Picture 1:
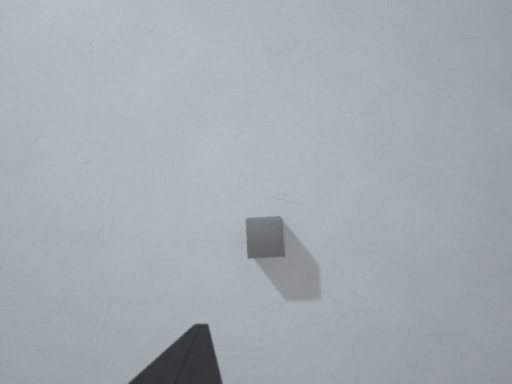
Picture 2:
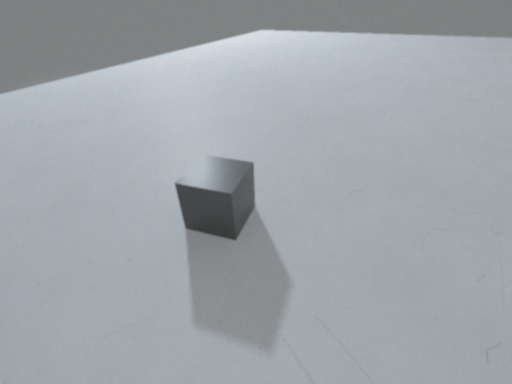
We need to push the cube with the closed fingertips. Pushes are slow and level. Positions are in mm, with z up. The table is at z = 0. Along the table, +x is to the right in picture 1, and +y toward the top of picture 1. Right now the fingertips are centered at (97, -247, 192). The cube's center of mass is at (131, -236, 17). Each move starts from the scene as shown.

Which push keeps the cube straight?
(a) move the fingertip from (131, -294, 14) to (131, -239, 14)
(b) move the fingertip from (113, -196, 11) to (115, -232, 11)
(a)
